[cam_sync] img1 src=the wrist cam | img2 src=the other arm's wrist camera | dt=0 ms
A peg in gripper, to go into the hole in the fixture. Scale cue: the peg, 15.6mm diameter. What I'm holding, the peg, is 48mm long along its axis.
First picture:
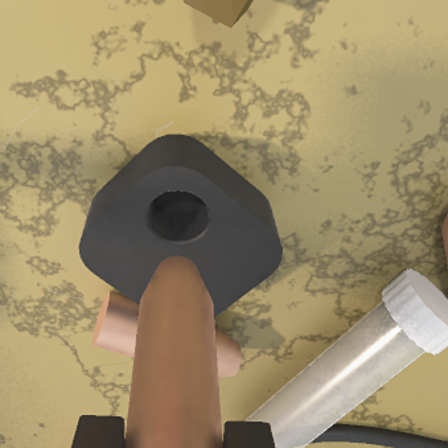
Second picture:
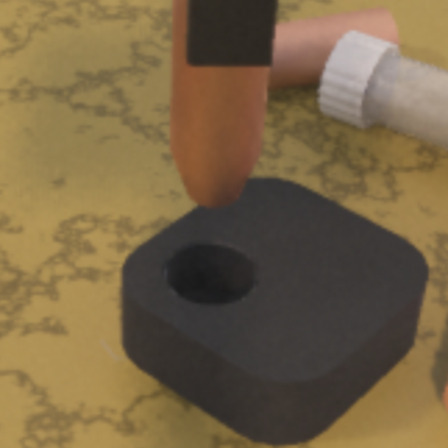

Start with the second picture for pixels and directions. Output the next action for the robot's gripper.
It's lined up and straight, so guide it straight in.
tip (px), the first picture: (177, 271)
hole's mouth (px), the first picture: (178, 218)
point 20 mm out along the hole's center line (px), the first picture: (176, 278)
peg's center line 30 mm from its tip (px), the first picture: (174, 416)
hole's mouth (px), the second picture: (210, 271)
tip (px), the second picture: (213, 190)
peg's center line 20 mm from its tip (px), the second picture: (218, 91)
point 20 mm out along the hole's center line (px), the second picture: (216, 183)
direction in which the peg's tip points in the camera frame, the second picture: [-0.02, 0.74, 0.67]
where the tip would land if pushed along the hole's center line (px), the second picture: (208, 271)
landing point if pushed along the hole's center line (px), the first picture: (178, 216)
